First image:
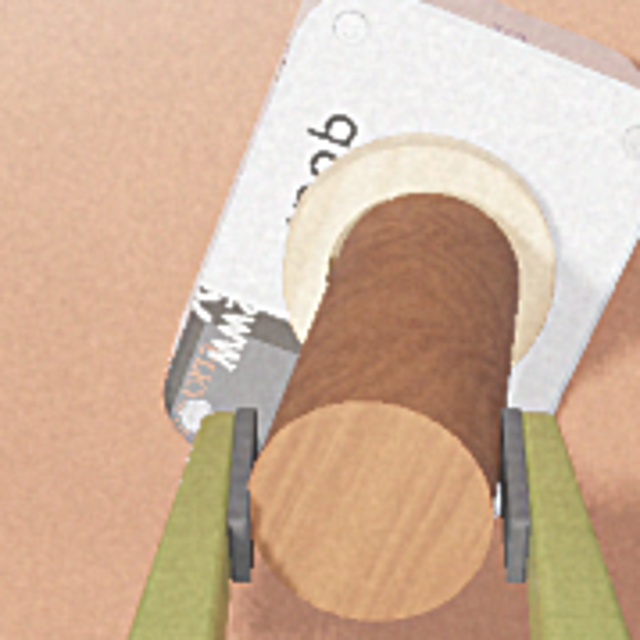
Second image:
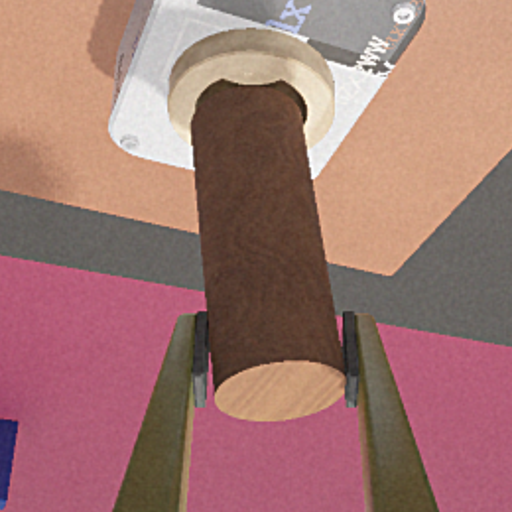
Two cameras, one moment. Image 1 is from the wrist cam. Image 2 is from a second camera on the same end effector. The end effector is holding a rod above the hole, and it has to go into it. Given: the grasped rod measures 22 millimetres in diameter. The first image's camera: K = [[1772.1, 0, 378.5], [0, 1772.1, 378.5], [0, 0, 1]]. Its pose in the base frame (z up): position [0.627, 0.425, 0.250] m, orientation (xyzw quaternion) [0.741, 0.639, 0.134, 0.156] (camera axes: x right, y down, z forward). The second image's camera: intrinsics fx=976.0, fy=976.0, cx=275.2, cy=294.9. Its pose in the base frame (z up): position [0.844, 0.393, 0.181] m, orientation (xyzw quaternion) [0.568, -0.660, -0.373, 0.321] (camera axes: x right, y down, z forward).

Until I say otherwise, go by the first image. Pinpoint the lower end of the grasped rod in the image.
(427, 281)
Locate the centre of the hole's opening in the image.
(418, 280)
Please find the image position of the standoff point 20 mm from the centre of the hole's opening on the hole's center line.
(422, 344)
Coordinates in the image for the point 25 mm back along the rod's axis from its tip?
(406, 365)
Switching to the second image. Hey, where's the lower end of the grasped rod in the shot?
(246, 125)
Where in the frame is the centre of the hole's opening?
(251, 113)
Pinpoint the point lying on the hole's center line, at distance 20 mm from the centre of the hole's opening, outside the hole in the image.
(249, 195)
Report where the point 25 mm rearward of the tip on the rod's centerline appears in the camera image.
(259, 229)
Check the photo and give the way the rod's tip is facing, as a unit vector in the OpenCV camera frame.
[-0.11, -0.85, 0.52]
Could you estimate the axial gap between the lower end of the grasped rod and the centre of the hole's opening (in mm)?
2.4
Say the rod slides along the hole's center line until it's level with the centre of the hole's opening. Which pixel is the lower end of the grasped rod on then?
(246, 116)
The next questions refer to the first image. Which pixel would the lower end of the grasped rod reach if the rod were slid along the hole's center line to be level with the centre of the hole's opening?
(427, 273)
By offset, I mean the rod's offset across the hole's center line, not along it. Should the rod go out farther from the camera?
Yes
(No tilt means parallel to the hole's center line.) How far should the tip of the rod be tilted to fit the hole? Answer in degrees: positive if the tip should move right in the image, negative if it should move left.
-7°
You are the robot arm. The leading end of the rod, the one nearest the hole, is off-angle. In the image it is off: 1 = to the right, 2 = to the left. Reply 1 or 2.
1
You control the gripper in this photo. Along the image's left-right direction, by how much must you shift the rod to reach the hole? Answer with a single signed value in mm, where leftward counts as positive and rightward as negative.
+1.0 mm
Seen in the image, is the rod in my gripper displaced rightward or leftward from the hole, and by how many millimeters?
Rightward, 1.0 mm
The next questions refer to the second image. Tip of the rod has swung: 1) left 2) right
1
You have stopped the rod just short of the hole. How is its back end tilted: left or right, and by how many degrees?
Right, 7°
